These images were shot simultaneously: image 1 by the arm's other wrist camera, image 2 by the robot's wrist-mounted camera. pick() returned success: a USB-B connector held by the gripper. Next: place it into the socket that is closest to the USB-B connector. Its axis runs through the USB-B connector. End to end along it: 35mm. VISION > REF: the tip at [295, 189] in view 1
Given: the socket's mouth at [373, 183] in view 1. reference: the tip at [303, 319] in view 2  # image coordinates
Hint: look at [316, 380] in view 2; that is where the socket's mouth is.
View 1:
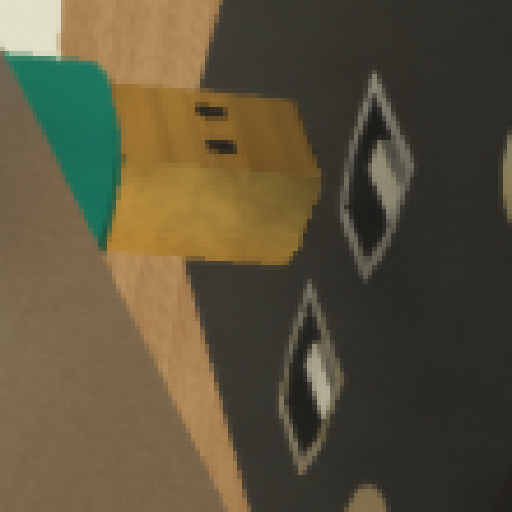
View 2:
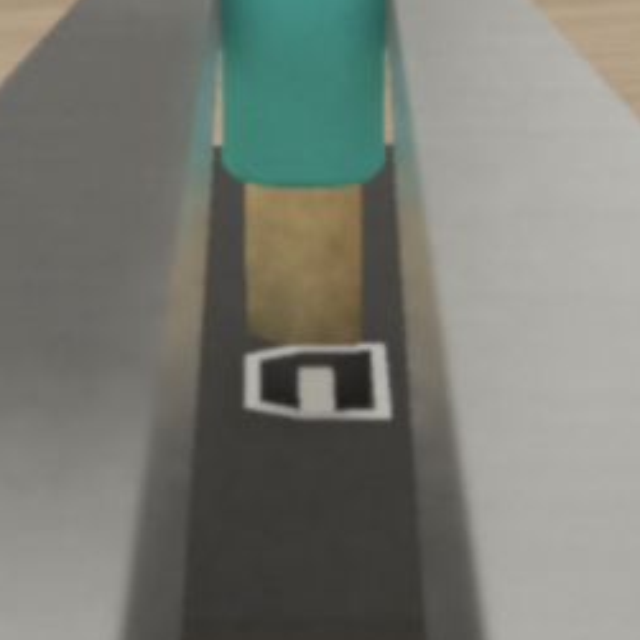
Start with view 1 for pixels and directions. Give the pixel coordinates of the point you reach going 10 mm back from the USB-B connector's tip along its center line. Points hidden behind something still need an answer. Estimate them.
[131, 174]
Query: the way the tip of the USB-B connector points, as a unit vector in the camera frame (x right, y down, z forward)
[0.99, 0.09, 0.15]
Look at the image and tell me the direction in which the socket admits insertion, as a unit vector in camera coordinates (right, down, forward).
[0.99, 0.09, 0.15]
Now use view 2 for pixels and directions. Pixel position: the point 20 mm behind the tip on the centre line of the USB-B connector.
[303, 34]
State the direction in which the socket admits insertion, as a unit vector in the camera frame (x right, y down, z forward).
[0.00, 0.96, 0.28]
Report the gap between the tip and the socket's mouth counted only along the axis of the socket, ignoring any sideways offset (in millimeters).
4.5 mm
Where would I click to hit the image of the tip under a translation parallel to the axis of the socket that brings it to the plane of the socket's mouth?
[303, 381]
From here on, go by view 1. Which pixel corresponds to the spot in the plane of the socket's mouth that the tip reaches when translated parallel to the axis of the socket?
[369, 195]
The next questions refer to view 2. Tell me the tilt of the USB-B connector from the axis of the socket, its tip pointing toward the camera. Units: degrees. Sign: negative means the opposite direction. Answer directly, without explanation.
0
